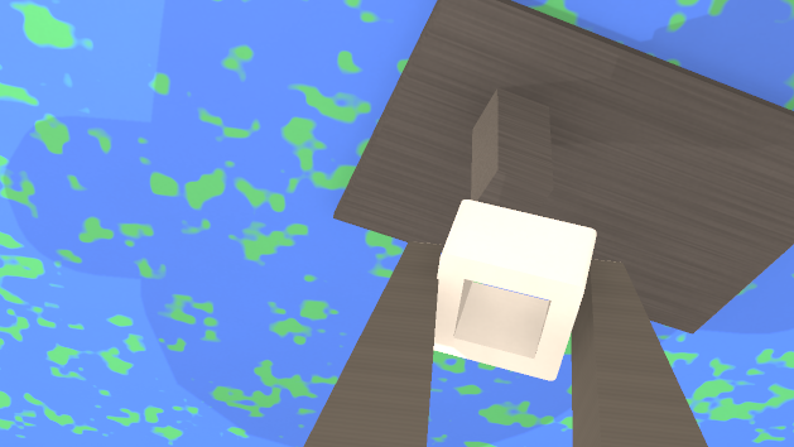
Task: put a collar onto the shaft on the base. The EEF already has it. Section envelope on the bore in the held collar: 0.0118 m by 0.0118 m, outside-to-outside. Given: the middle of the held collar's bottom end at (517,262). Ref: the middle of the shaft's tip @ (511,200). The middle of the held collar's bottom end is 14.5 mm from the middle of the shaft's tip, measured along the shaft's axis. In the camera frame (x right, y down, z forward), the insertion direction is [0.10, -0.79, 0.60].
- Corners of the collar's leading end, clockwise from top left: (462,196), (598,228), (568,323), (446,292)
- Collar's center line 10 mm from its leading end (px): (503,308)
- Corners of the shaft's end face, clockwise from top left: (497,169), (553,189), (524,228), (470,210)
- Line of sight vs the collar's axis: 42°
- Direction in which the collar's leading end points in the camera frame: [0.31, -0.70, 0.64]
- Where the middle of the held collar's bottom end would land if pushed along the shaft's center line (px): (515,194)
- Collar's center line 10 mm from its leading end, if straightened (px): (518,315)
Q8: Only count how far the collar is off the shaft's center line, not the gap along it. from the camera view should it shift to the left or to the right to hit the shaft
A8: to the left
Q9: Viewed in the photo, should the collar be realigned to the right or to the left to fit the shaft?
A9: Left
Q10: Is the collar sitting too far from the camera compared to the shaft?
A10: No
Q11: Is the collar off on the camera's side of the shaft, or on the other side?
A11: the camera's side
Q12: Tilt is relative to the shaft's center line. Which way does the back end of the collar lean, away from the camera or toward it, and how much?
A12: Toward the camera, 7 degrees.
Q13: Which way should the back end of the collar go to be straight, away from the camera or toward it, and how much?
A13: Away from the camera, 7 degrees.
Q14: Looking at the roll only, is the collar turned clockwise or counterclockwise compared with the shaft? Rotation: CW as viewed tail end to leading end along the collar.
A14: Counterclockwise
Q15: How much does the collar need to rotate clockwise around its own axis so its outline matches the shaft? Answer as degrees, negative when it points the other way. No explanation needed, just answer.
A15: 18
